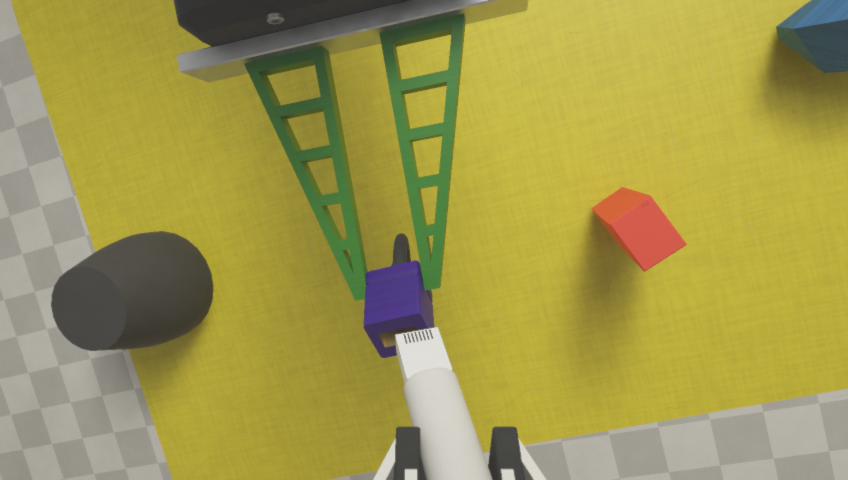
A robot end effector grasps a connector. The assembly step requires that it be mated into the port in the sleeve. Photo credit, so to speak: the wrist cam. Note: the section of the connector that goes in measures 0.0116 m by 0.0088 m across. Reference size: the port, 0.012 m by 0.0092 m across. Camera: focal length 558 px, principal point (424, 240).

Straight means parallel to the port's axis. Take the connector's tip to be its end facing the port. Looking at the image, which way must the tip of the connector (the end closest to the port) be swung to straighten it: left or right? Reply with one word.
right
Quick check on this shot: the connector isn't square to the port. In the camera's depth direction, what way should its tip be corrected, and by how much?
Toward the camera, 5°
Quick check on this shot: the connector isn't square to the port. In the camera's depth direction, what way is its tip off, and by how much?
Away from the camera, 5°
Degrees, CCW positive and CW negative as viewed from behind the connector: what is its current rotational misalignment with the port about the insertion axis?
-17°
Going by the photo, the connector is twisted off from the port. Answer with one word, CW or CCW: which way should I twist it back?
CCW
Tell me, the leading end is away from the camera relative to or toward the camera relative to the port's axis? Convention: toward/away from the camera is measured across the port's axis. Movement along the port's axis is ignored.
Toward
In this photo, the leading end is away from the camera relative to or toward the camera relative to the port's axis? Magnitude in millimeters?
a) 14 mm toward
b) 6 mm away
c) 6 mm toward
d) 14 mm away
a
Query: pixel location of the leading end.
(416, 338)
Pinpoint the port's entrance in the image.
(400, 336)
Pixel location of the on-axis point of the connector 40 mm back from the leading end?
(457, 474)
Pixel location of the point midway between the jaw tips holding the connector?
(455, 446)
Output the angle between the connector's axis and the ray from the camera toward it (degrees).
49°
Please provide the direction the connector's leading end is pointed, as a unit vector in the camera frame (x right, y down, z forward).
[-0.23, -0.60, 0.77]
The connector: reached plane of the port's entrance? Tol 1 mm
No
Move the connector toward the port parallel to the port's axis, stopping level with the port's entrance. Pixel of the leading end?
(415, 305)
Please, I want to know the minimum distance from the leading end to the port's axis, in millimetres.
15 mm
